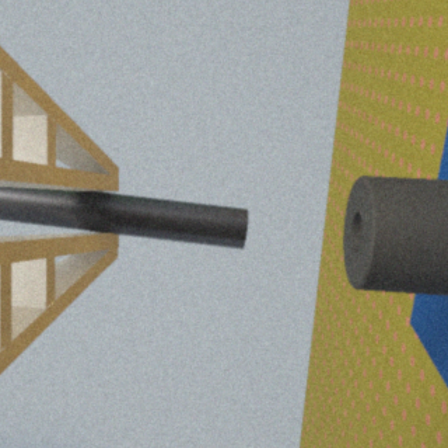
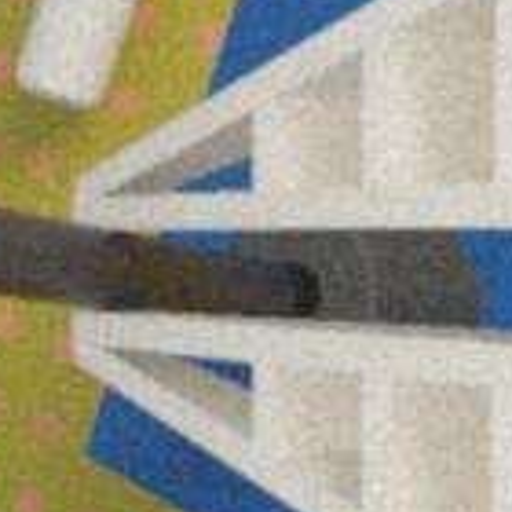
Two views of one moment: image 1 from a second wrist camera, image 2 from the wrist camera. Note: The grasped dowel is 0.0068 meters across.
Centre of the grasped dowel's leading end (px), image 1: (244,229)
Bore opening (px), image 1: (356,232)
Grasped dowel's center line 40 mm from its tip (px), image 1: (6,201)
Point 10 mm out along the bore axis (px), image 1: (297,229)
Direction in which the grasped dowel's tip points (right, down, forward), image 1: [0.99, 0.12, -0.08]
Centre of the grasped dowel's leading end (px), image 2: (263,296)
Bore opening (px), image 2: (291,295)
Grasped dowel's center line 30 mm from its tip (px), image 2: (73,263)
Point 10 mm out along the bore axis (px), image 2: (239,293)
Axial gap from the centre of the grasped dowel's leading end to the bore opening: 20.1 mm
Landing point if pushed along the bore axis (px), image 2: (369,301)
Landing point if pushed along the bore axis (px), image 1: (371,236)
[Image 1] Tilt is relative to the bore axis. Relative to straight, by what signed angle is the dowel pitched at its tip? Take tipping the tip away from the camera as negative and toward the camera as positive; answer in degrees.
-2°
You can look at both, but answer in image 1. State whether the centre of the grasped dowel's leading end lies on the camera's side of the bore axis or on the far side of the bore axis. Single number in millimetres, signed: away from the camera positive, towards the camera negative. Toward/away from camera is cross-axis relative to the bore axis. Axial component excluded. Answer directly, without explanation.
-9.4
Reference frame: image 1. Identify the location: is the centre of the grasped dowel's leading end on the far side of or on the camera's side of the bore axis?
Camera's side
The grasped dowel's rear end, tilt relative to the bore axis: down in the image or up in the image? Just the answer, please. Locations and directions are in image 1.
Up
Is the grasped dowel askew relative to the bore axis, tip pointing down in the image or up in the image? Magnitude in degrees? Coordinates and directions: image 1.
Down, 3°
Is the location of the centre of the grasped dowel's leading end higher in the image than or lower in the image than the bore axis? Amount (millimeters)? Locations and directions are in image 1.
Lower, 0.5 mm
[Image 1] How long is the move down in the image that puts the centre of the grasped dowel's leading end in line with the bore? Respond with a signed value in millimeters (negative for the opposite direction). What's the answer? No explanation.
-0.5
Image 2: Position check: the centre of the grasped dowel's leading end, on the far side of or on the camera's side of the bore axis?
Camera's side
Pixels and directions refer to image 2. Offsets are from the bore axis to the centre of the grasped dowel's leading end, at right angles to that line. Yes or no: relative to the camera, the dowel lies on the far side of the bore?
No
